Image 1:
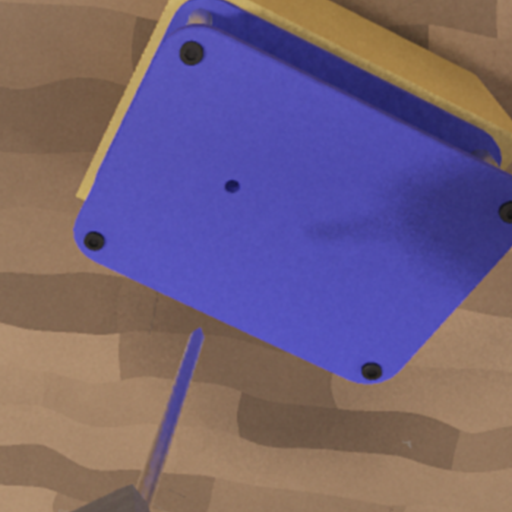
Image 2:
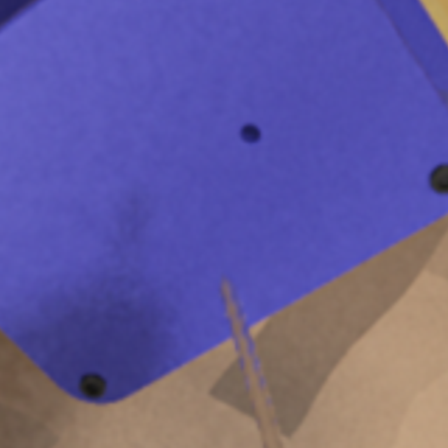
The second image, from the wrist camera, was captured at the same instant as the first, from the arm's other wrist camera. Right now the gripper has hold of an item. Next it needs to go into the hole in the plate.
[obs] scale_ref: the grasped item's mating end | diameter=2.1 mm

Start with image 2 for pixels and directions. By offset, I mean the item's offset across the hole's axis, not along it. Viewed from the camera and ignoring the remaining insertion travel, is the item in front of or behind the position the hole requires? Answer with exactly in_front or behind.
in_front
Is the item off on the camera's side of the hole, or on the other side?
the camera's side
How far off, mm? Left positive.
0.9 mm
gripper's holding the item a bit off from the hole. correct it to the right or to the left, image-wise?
to the right
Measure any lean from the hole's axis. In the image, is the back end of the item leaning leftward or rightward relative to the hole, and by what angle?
Rightward, 15°
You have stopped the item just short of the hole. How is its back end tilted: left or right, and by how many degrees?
Right, 15°
